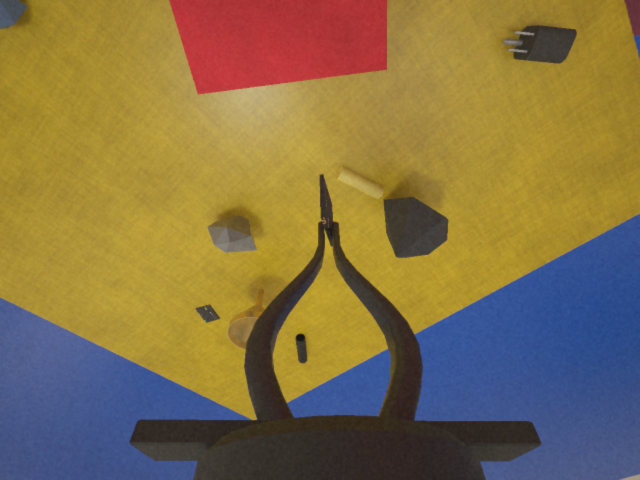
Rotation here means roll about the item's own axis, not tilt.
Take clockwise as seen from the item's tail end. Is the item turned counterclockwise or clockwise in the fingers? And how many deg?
15 degrees counterclockwise
